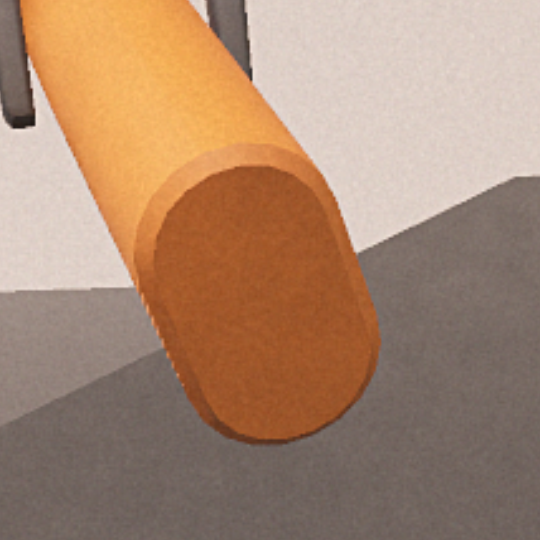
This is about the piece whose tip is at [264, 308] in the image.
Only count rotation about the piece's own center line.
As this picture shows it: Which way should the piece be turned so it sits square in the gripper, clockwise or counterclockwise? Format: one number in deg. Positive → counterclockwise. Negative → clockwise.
-17

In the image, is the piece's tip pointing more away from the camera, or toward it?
toward
